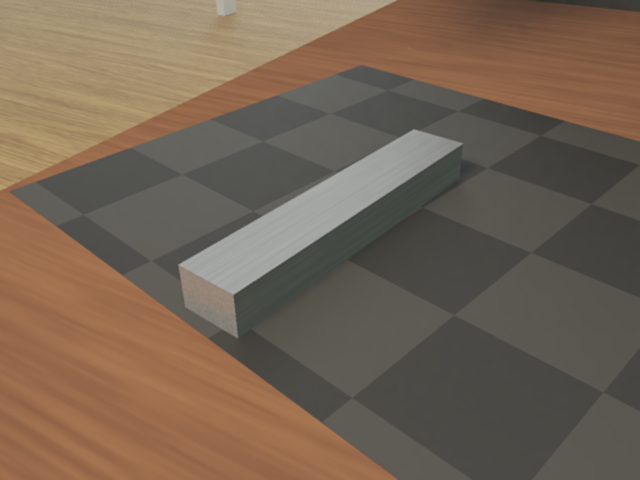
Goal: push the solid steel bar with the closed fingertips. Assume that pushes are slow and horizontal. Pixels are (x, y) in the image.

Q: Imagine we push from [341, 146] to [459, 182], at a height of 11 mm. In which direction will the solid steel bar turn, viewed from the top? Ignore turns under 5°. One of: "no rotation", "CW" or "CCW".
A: CW
